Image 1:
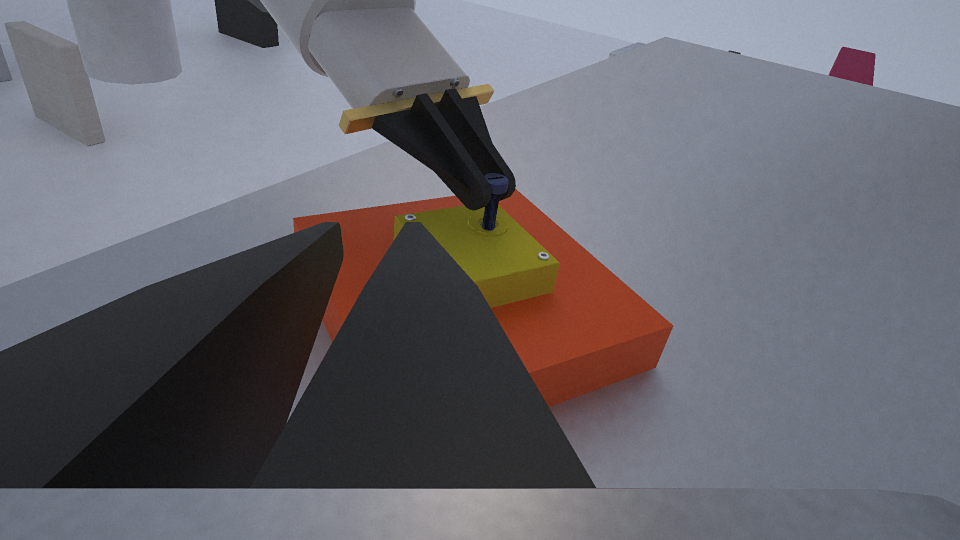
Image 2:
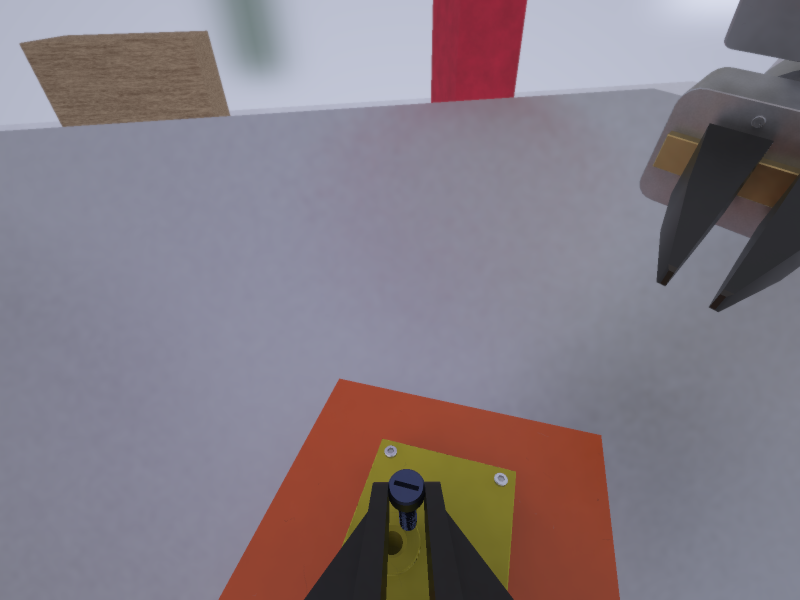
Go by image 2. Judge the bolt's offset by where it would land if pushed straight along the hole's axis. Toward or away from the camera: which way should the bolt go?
Toward the camera
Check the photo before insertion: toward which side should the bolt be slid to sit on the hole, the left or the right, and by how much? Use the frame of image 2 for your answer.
The left, 6.0 mm
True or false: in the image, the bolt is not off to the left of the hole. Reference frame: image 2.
True
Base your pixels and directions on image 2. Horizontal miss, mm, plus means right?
6.0 mm
